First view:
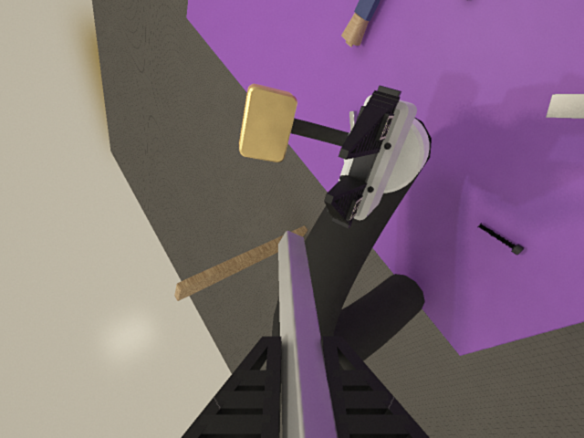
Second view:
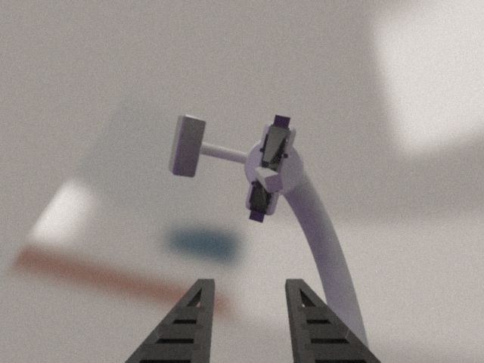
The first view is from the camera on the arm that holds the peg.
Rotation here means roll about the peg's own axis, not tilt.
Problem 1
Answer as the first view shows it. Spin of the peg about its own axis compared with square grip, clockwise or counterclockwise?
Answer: clockwise

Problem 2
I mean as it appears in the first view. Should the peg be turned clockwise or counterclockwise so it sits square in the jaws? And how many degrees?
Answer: counterclockwise, 28°

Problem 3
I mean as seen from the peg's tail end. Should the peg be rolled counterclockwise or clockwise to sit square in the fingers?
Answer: counterclockwise

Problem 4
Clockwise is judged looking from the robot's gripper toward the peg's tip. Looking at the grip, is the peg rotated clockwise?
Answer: yes
